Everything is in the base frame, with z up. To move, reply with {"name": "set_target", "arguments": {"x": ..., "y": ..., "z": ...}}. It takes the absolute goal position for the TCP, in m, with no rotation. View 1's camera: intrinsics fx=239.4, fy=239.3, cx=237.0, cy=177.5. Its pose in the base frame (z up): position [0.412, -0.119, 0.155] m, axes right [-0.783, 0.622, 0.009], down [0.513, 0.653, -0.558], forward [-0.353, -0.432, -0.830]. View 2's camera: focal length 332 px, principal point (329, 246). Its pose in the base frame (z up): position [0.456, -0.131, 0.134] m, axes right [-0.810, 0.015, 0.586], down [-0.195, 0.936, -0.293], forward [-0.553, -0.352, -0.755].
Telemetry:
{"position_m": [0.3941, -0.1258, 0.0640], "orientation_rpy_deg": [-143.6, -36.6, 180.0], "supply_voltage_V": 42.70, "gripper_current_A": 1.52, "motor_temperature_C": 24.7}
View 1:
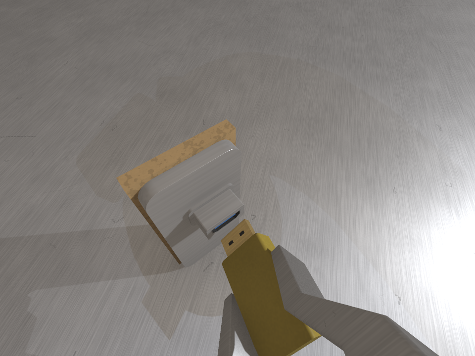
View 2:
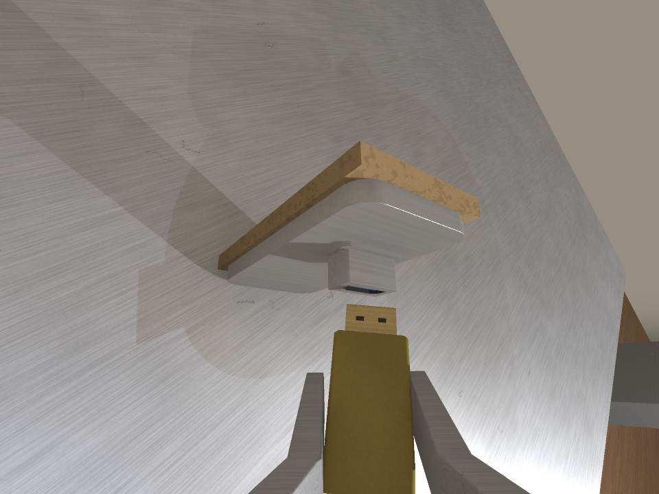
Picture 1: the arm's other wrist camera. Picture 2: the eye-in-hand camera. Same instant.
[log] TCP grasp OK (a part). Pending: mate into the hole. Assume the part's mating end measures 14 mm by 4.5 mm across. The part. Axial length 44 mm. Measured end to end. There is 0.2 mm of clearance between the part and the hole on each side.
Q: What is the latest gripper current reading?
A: 1.52 A
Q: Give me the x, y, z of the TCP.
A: [0.3941, -0.1258, 0.0640]
